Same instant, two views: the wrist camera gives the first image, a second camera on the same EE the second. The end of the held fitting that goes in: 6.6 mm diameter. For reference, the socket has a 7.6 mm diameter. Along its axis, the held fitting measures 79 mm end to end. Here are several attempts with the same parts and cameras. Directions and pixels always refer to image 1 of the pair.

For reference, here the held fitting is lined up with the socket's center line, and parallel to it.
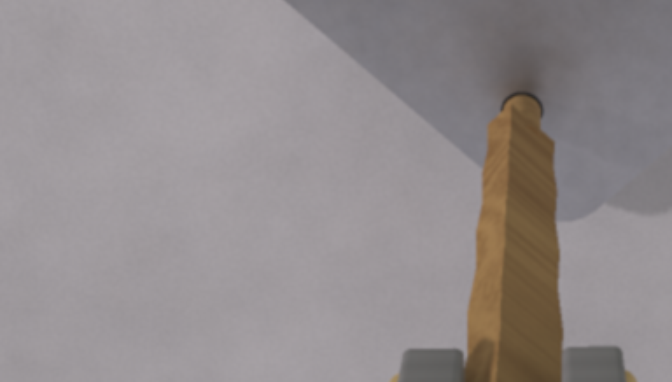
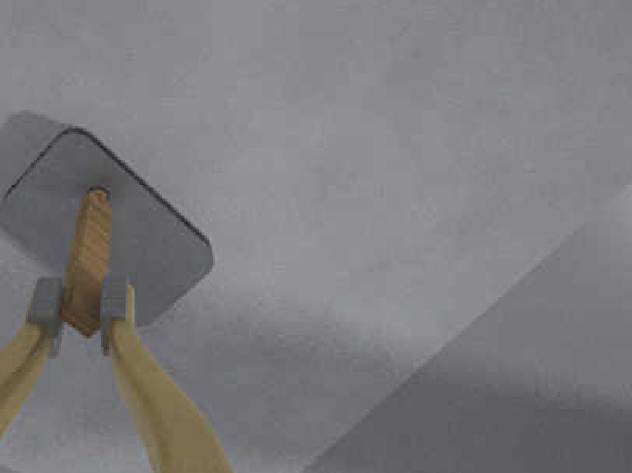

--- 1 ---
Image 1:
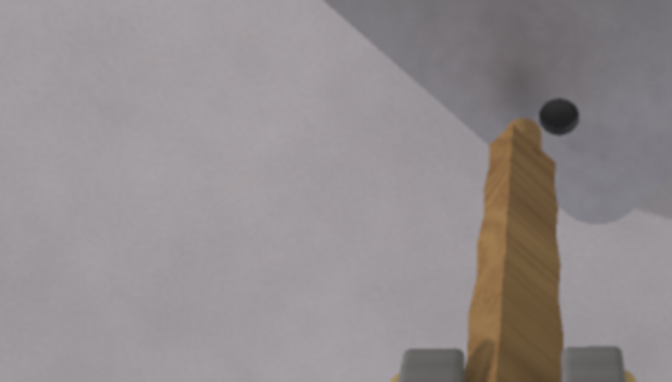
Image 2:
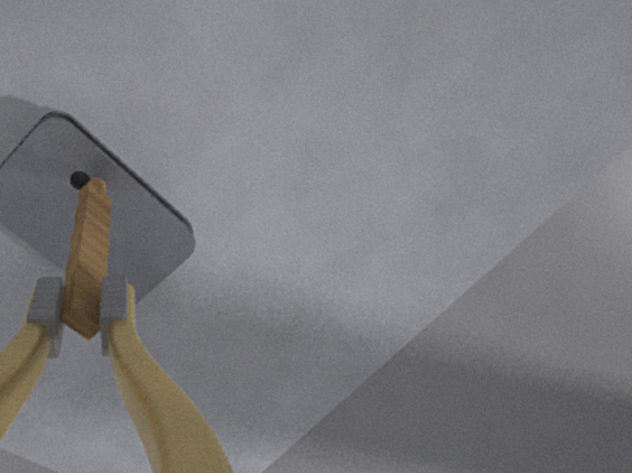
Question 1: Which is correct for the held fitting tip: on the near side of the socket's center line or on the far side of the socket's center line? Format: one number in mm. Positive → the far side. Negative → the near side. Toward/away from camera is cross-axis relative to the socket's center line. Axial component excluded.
0.3
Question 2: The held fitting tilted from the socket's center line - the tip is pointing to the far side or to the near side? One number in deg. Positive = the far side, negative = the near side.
2
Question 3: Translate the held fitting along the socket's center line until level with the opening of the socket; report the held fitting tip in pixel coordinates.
(523, 118)

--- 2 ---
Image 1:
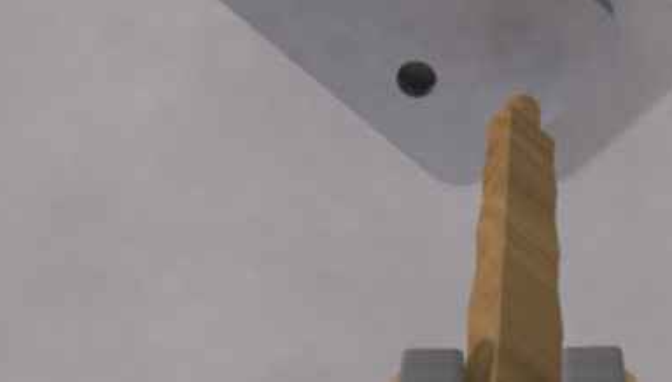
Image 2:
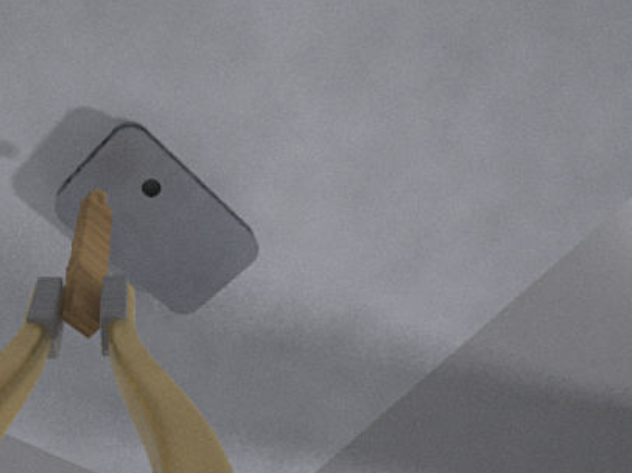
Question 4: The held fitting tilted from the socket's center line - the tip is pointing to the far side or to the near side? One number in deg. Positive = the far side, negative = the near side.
0
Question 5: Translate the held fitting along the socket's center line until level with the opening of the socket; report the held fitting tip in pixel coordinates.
(522, 84)

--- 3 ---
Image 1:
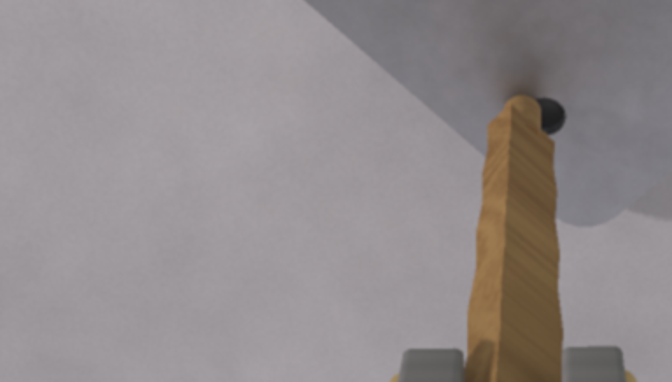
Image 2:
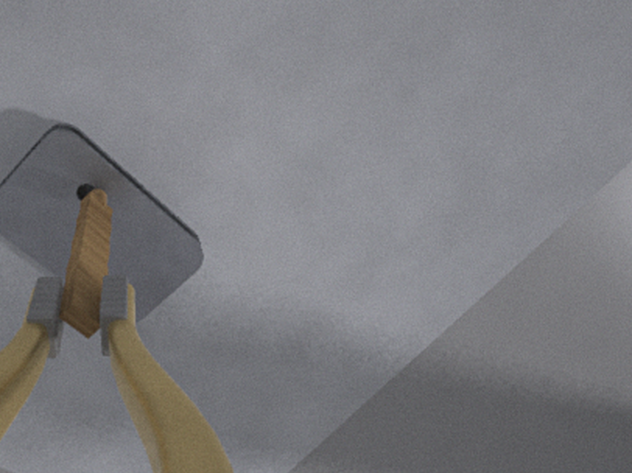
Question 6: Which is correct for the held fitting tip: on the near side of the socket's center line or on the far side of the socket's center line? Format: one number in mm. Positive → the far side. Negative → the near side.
-1.2
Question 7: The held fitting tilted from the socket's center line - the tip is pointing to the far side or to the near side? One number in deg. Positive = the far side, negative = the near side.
0
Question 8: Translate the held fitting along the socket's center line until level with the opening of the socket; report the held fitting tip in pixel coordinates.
(522, 110)

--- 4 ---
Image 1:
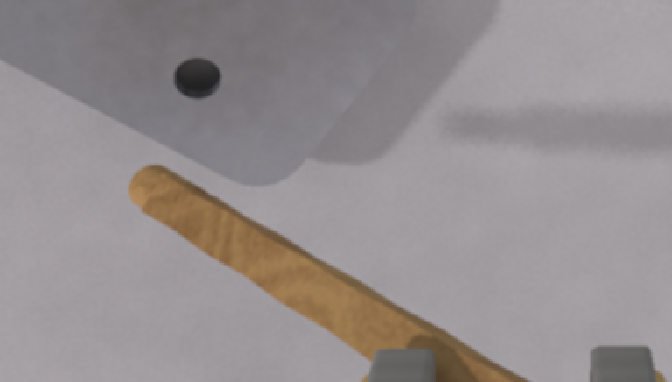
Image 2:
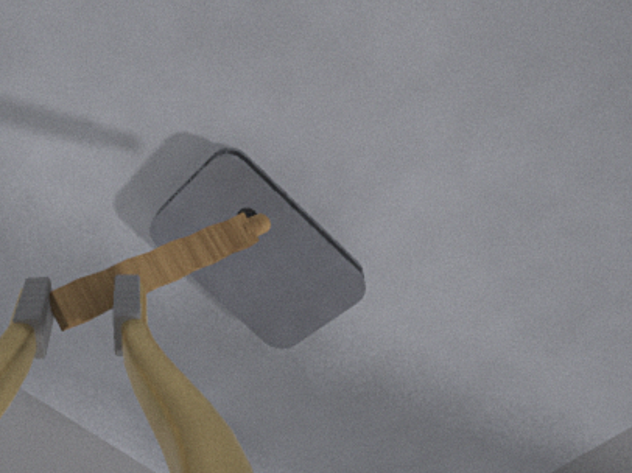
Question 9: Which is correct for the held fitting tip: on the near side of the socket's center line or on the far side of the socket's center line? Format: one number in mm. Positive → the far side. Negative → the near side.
9.1
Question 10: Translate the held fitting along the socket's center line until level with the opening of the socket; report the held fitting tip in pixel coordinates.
(161, 123)
